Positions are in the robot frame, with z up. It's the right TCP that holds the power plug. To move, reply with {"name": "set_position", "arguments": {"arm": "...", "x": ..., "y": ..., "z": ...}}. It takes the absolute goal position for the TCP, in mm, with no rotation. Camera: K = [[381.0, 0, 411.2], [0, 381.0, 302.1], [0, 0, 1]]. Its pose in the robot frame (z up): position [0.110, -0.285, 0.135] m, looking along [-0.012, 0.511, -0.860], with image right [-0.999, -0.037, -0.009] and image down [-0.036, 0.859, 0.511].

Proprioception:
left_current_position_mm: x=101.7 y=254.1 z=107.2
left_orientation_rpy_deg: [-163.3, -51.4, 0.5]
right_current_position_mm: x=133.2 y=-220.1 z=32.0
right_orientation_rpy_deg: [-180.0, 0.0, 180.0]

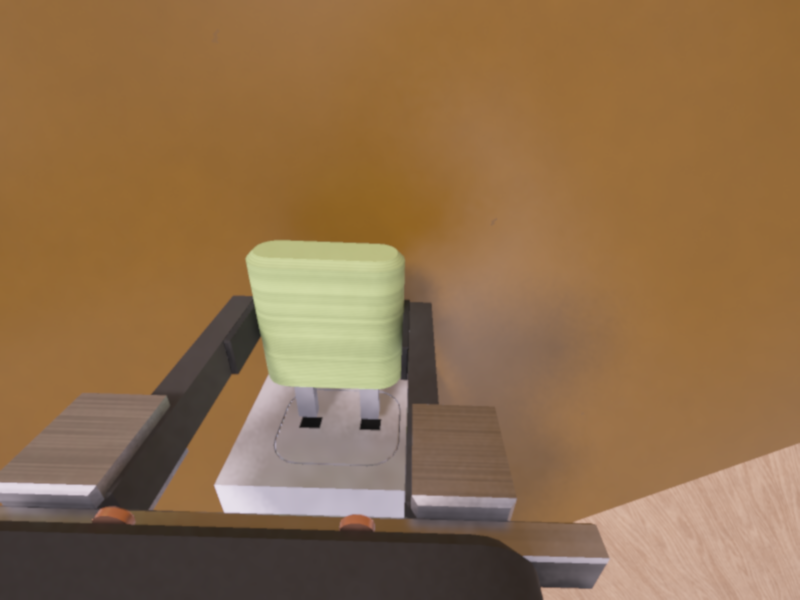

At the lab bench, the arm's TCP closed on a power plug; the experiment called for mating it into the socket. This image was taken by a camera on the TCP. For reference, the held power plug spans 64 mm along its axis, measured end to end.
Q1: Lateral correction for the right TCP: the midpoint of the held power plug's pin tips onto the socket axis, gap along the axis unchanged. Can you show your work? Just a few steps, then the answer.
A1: Now at x=133.2 y=-220.1 z=32.0
Move by x=0.0 y=0.0 z=-0.7
x: 133.2 + 0.0 = 133.2
y: -220.1 + 0.0 = -220.1
z: 32.0 - 0.7 = 31.3
Answer: {"name": "set_position", "arguments": {"arm": "right", "x": 133.2, "y": -220.1, "z": 31.3}}
